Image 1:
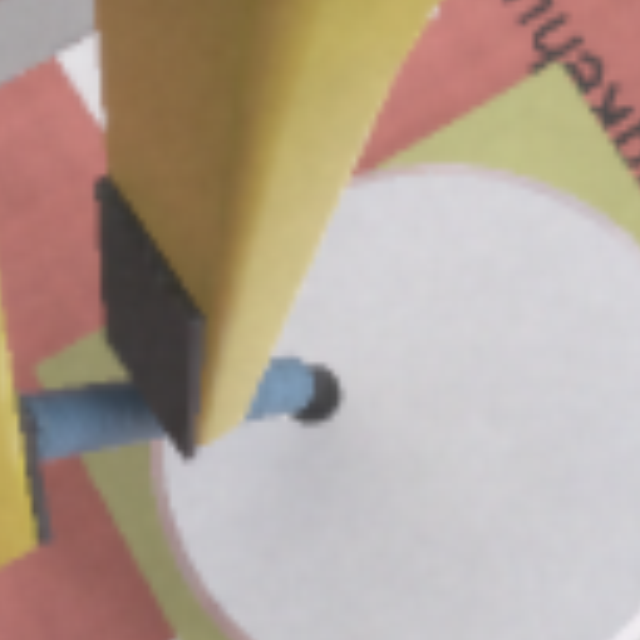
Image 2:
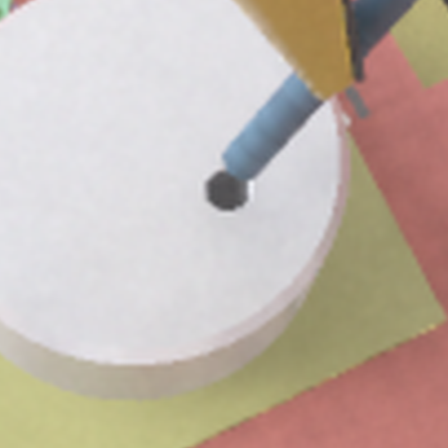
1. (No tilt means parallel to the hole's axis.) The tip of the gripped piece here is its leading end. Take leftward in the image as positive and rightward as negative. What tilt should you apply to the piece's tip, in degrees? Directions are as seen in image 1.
21°
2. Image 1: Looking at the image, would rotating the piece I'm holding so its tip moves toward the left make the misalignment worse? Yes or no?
No
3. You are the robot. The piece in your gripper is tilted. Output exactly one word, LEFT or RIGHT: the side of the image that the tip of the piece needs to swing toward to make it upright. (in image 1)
LEFT
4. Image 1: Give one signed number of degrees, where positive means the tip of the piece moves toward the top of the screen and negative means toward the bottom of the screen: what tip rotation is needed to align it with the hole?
-14
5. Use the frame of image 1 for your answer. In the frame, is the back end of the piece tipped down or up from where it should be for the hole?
down
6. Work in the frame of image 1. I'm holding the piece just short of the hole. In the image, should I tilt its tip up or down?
Down
